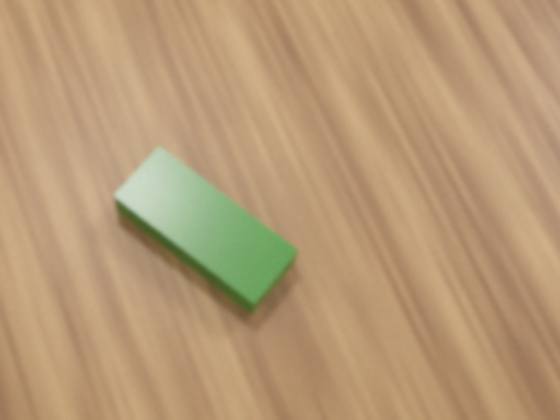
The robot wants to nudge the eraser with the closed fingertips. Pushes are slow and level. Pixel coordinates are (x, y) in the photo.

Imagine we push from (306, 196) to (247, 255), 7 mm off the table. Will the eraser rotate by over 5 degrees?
Yes
